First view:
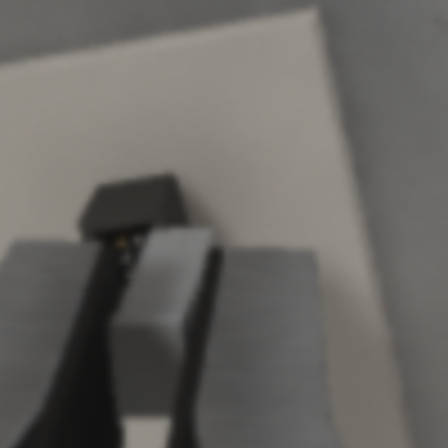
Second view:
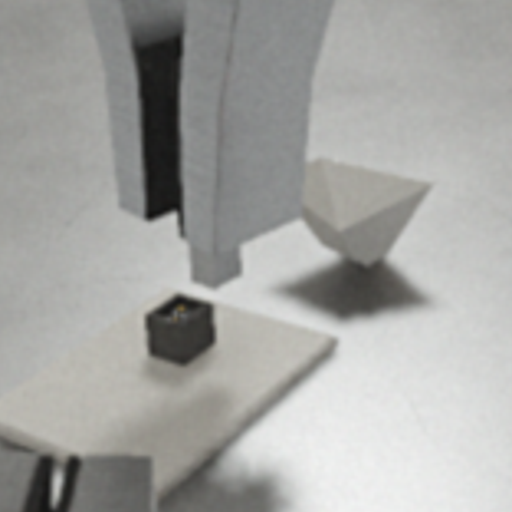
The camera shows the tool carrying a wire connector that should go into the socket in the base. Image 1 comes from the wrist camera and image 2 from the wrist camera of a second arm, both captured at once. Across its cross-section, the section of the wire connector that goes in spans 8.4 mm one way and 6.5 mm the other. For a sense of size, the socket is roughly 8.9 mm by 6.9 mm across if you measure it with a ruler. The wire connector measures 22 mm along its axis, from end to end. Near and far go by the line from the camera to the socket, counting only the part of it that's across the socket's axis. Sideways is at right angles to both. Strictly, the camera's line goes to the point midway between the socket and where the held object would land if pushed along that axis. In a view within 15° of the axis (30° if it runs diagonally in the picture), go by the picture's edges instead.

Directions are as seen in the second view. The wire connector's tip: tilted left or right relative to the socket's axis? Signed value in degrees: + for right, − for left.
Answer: 0
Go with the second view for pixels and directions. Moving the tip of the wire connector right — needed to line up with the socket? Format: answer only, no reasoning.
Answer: No
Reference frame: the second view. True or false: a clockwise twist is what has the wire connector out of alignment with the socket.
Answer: True
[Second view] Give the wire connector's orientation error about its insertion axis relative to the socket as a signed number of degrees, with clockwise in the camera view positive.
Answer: 8°
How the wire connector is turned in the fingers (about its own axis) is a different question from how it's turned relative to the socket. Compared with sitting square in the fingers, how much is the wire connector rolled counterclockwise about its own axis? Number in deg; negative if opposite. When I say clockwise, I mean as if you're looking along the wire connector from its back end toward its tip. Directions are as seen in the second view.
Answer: 5
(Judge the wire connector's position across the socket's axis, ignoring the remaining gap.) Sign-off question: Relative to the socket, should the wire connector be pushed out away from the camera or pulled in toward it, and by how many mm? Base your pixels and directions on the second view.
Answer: Out away from the camera, 3.3 mm
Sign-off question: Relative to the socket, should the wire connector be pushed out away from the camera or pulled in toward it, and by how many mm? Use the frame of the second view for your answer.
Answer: Out away from the camera, 3.3 mm
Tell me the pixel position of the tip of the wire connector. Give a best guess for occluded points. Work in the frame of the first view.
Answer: (187, 263)
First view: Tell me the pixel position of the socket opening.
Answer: (131, 261)
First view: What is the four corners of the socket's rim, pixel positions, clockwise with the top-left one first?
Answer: (92, 231), (151, 222), (170, 291), (112, 300)
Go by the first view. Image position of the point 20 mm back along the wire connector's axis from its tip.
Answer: (152, 361)
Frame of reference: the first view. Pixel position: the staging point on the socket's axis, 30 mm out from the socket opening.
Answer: (69, 408)
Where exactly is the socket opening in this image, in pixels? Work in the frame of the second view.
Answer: (179, 308)
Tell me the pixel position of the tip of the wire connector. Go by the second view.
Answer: (216, 279)
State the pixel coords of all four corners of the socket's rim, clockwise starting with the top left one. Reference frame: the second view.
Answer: (153, 313), (178, 295), (205, 303), (179, 321)
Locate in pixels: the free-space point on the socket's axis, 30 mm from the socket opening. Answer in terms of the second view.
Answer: (169, 173)
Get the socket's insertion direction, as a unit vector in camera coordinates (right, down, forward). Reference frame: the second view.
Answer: [0.08, 0.87, 0.49]
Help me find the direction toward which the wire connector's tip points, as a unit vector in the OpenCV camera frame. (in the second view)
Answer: [0.08, 0.87, 0.49]
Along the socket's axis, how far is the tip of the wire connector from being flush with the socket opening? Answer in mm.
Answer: 7.7 mm
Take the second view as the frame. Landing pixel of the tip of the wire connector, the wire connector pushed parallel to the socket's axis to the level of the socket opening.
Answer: (218, 313)
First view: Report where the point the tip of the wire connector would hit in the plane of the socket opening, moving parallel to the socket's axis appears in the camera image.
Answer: (198, 231)
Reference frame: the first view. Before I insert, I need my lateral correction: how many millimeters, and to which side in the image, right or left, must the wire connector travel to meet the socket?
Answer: 5.8 mm, left
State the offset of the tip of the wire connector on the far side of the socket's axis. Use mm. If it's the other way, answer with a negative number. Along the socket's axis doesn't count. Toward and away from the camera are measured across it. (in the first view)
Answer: -6.6
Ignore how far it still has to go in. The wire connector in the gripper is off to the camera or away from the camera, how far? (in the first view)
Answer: To the camera, 6.6 mm.
